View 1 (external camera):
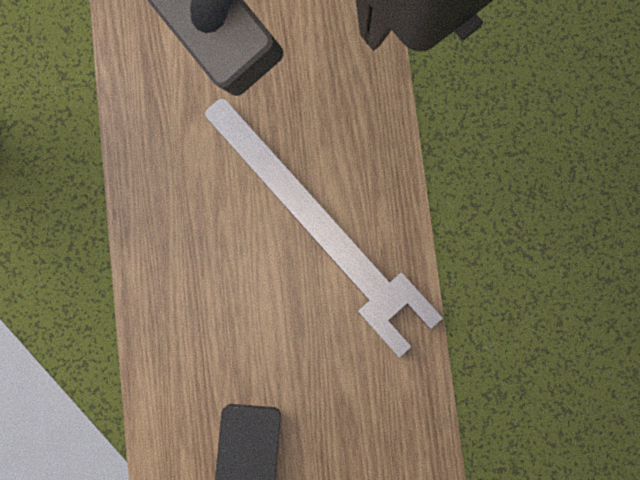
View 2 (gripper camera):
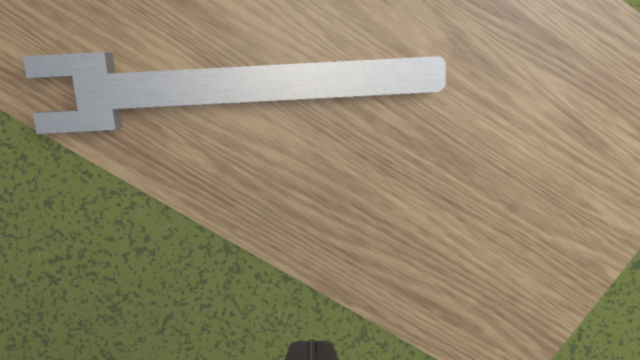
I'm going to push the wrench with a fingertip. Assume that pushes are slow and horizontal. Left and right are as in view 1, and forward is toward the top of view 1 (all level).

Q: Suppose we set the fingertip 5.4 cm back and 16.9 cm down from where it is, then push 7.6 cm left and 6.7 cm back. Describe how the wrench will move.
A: It slides, and turns counterclockwise by about 30° (seen from above).
